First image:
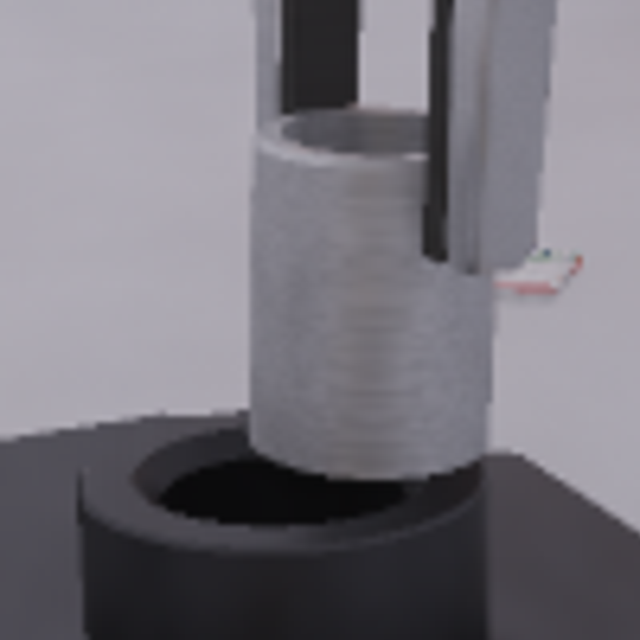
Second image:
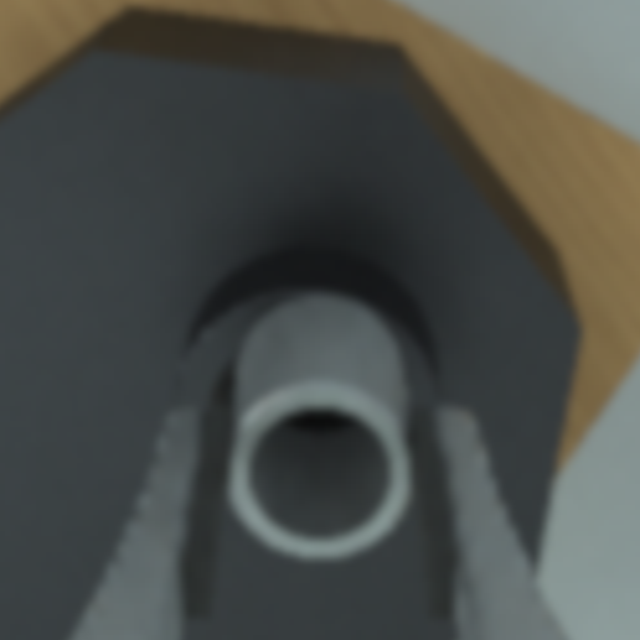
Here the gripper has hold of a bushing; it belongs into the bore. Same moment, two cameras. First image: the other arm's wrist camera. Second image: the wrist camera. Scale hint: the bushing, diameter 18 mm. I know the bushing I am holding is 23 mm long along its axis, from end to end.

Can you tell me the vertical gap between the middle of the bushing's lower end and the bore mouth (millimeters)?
2.0 mm
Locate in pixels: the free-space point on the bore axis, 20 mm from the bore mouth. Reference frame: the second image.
(297, 515)
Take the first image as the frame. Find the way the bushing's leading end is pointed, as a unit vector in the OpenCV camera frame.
[0.01, 0.95, 0.32]
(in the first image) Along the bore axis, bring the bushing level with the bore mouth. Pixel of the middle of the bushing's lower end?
(368, 461)
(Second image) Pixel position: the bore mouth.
(305, 420)
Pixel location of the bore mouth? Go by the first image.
(280, 472)
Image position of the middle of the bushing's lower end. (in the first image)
(368, 436)
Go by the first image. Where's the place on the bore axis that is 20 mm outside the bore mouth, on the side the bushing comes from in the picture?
(272, 212)
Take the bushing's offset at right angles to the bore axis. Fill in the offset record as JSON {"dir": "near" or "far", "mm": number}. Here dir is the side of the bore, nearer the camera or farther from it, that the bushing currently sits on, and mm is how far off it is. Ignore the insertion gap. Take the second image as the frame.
{"dir": "near", "mm": 6.8}
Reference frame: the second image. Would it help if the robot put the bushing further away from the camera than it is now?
Yes
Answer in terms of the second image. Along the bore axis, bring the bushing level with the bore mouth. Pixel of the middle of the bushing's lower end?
(320, 366)
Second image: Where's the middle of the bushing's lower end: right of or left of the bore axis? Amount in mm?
right, 1.1 mm
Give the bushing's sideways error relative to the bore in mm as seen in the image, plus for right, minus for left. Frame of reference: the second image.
+1.1 mm
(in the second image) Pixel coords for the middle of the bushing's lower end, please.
(320, 374)
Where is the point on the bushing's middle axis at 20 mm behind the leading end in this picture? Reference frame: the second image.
(320, 458)
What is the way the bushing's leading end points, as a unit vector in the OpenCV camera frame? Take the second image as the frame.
[0.00, -0.19, 0.98]
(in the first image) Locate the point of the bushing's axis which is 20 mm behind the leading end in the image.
(376, 176)
